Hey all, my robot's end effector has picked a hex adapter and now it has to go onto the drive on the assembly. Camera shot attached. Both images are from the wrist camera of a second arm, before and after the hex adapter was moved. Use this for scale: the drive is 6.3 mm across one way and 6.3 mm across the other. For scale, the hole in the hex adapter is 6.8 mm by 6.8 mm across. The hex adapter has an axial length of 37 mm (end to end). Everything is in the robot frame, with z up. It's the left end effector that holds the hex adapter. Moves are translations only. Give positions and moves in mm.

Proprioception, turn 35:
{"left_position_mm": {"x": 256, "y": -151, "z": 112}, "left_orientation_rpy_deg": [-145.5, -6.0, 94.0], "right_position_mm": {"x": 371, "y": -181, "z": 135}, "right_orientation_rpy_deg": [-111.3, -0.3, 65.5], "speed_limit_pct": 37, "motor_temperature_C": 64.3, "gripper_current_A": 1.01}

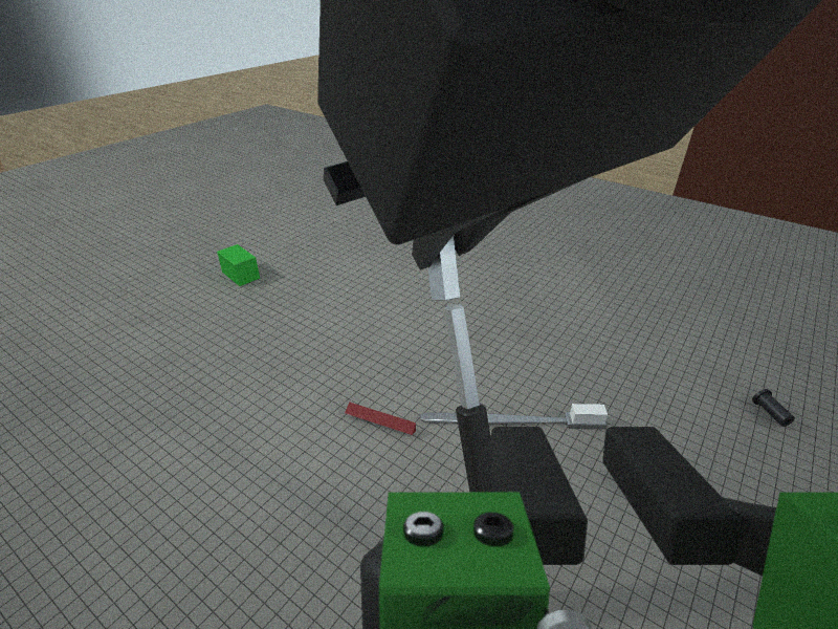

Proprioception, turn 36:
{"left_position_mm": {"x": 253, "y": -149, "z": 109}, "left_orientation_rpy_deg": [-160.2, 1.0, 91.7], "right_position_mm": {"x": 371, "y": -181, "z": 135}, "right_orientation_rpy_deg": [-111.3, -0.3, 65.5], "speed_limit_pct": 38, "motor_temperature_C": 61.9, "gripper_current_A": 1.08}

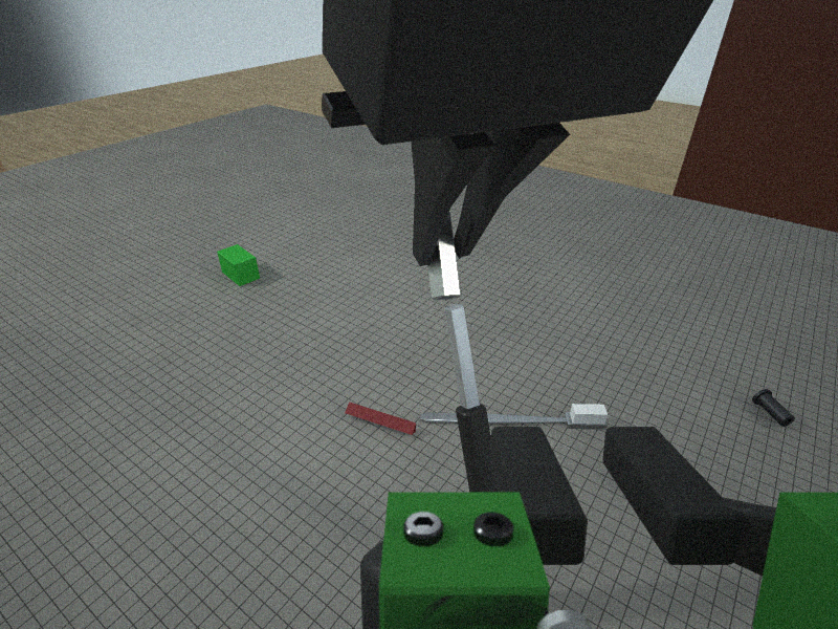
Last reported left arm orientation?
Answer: [-160.2, 1.0, 91.7]
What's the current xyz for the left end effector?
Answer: {"x": 253, "y": -149, "z": 109}
